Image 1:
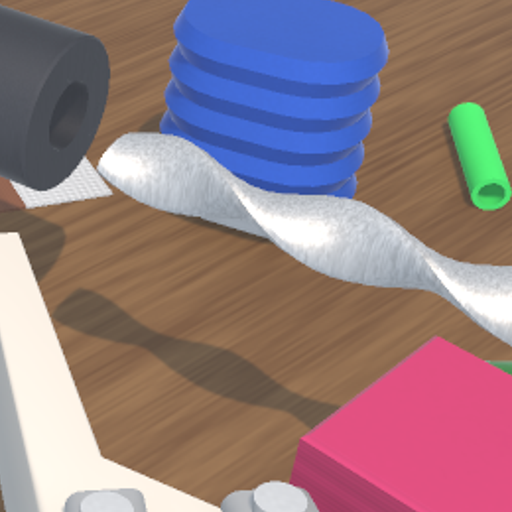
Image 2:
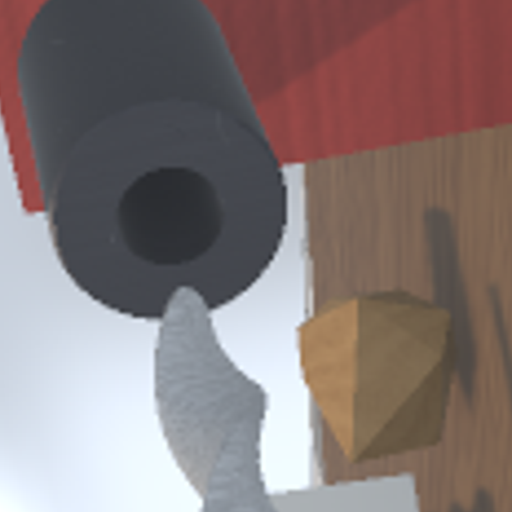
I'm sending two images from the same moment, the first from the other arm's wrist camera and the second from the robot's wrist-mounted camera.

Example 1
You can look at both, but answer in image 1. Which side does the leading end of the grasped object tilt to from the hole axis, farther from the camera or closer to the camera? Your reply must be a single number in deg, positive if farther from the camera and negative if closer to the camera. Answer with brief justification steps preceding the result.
If it were straight, the grasped object would be seen about 67° from end-on
It's seen about 67° from end-on
Its rear end leans 67 - 67 = 0°
Final answer: 0
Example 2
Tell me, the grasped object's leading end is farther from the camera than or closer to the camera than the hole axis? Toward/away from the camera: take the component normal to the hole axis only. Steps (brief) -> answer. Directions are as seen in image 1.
Image 1: leading end at (115, 153), hole at (68, 115)
Image 2: leading end at (190, 332), hole at (170, 217)
Let g be the gap along the axis, d the offset away from image 1's camera, and s the offset downward in image 1
s ≈ 2.5 mm
In image 1 it looks 7.3 mm out along the axis: 0.9 g + 0.43 d = 7.3
In image 2 it looks 9.9 mm out along the axis: 0.48 g - 0.66 d + 0.57 s = 9.9
Solving: g = 10.6 mm, d = -5.2 mm
Final answer: closer
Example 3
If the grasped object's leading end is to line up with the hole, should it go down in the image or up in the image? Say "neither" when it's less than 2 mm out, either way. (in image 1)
up
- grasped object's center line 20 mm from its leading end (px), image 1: (261, 207)
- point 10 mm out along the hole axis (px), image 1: (134, 139)
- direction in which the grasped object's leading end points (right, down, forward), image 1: [-0.79, -0.37, 0.49]
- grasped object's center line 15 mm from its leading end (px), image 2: (219, 428)
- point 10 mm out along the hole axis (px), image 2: (188, 272)
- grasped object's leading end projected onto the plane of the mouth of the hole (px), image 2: (172, 273)
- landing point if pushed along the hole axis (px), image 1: (46, 127)
